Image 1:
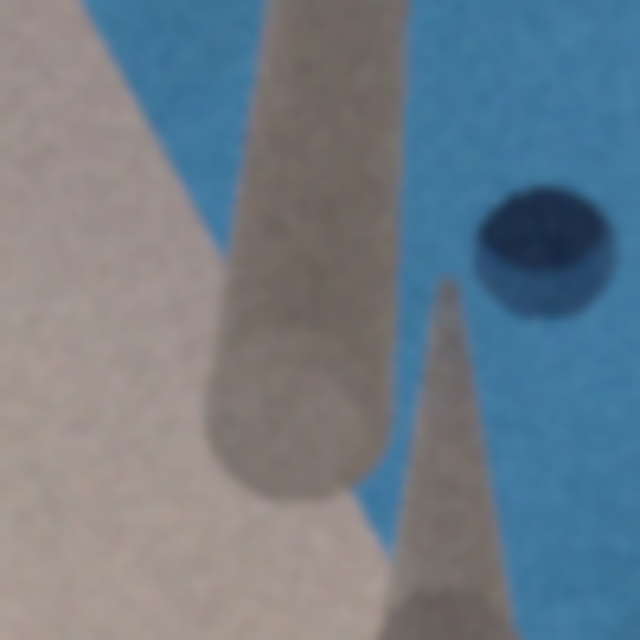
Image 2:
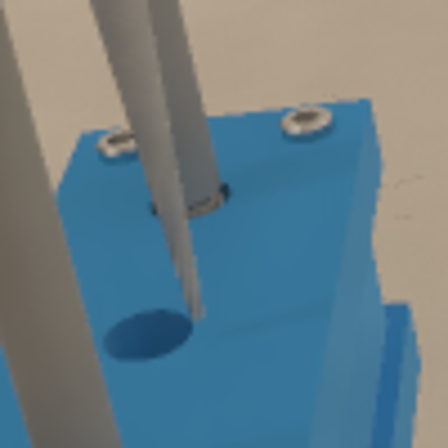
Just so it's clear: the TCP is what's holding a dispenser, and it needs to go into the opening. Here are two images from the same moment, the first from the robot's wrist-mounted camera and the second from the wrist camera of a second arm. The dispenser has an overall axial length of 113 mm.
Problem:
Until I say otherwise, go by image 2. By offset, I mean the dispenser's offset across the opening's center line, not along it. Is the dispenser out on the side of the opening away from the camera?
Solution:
No
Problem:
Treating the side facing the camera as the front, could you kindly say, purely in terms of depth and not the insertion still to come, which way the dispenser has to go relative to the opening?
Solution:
Toward the back
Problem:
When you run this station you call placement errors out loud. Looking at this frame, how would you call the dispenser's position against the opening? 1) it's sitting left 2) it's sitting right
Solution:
2
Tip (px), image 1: [447, 286]
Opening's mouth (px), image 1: [545, 254]
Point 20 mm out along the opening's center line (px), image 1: [554, 402]
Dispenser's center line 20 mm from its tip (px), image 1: [447, 437]
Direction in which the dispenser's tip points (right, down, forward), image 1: [0.00, -0.38, 0.92]
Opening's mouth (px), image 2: [147, 335]
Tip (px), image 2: [197, 316]
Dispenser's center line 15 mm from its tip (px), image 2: [157, 155]
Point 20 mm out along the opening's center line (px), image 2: [92, 122]
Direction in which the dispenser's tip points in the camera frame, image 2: [0.23, 0.87, 0.43]
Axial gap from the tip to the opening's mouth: 2.2 mm
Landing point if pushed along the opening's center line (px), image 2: [203, 339]
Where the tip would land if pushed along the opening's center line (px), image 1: [448, 270]
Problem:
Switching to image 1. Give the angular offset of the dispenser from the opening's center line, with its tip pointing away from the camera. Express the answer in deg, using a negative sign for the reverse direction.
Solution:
0
